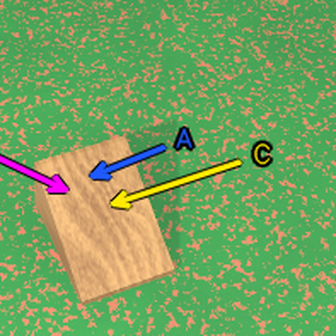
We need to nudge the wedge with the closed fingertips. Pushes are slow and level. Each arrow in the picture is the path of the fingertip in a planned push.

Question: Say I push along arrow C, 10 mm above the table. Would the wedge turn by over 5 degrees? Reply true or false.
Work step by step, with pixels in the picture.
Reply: The push goes from (238, 162) to (113, 203).
In the picture, it goes mostly left.
The center of mass is at (96, 210).
The push's line passes through the center of mass.
Pushing left, through the center of mass, slides it with almost no turn.
Answer: false
